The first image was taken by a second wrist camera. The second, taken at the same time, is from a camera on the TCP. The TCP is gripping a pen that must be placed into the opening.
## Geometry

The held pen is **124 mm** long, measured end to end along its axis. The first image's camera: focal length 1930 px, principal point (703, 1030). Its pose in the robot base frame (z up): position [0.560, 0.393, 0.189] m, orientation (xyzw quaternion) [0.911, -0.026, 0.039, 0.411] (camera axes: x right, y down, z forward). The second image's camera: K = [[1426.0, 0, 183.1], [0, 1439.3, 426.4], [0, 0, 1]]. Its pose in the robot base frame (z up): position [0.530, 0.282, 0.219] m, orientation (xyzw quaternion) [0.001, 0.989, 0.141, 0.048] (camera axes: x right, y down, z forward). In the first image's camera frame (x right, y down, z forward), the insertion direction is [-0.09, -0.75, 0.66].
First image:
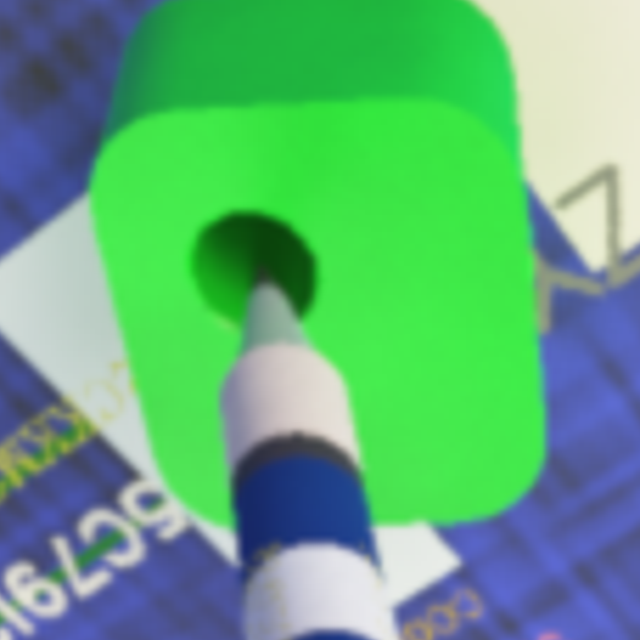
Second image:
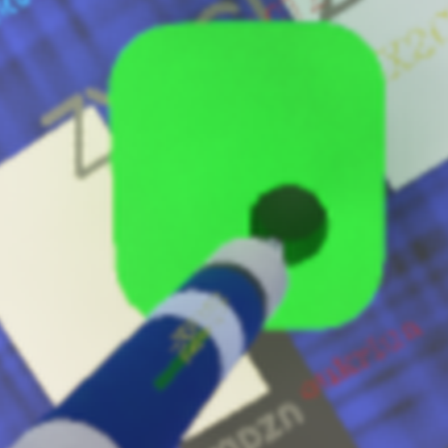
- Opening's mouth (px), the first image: (254, 274)
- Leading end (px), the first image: (262, 272)
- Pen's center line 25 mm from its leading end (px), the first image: (285, 417)
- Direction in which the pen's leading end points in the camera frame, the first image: [-0.23, -0.70, 0.67]
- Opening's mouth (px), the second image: (288, 225)
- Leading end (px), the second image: (279, 242)
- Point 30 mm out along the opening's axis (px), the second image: (282, 263)
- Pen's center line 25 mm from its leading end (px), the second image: (244, 282)
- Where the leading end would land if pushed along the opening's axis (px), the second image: (280, 238)
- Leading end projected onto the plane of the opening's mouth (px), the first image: (264, 254)

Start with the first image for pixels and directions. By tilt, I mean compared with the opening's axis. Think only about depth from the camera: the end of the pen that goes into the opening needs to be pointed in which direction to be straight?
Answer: Toward the camera

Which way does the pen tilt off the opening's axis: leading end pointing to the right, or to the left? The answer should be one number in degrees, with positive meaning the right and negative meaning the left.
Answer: -7

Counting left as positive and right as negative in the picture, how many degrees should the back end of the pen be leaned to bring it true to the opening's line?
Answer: 7°

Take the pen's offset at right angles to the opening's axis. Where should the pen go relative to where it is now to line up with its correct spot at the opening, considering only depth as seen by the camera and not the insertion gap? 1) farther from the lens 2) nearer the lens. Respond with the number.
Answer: 1

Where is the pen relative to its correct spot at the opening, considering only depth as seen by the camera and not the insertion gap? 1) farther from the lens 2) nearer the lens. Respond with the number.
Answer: 2
